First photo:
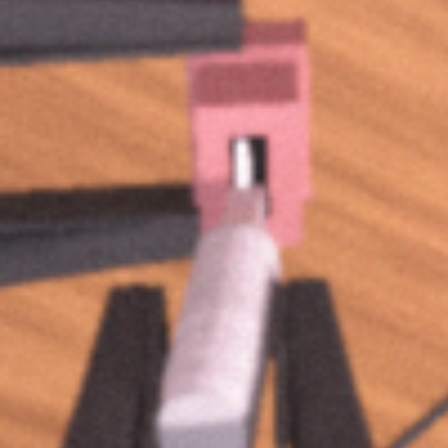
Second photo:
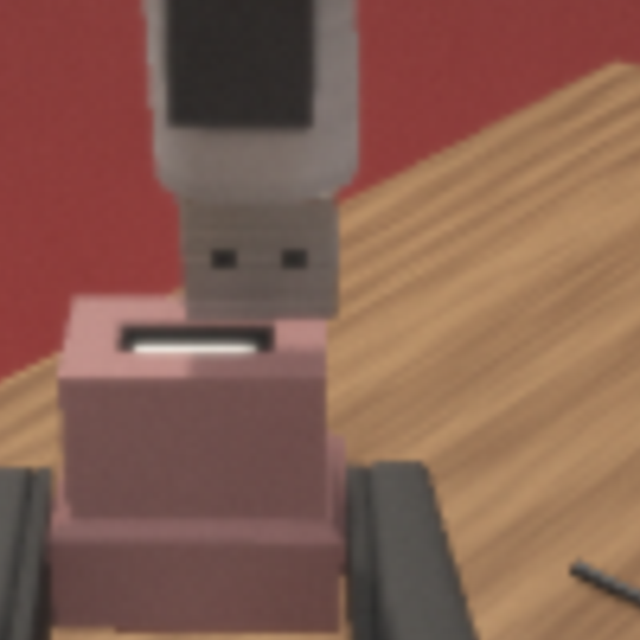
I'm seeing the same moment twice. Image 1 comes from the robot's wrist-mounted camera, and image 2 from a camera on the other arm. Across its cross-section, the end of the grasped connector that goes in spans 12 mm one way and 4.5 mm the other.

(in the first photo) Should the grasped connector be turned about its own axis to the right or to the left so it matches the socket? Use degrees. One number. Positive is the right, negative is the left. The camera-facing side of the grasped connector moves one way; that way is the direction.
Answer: 0
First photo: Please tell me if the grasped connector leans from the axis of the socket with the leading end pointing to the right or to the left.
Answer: right
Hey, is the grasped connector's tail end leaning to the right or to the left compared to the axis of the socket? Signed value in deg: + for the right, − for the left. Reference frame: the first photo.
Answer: -6
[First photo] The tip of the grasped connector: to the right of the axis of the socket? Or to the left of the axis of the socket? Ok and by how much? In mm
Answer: left, 0.2 mm
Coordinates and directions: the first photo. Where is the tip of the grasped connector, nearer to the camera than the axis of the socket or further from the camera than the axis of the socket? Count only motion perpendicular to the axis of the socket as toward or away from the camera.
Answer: further
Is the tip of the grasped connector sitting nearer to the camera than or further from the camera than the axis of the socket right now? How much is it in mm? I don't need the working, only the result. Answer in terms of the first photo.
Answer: further, 5.3 mm
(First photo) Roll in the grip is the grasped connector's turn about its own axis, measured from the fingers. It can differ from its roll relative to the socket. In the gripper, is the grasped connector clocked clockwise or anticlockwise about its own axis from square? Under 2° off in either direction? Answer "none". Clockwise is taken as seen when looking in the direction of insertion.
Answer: none
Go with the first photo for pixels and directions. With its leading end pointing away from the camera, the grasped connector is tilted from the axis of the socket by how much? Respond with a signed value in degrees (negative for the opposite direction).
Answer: 1
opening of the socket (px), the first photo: x=249, y=178
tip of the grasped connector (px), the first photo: x=248, y=225
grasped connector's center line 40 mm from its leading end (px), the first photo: x=211, y=405
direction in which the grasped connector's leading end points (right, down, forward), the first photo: [0.14, -0.56, 0.81]
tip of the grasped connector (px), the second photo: x=262, y=305
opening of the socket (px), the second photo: x=196, y=336
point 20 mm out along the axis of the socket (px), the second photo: x=188, y=101
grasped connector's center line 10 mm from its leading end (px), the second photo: x=257, y=195
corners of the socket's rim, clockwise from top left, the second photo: x=120, y=321, x=275, y=322, x=273, y=352, x=114, y=351
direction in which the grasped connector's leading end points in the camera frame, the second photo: [0.05, 0.78, 0.62]
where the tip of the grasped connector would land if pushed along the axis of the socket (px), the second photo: x=262, y=339
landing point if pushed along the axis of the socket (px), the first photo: x=248, y=213
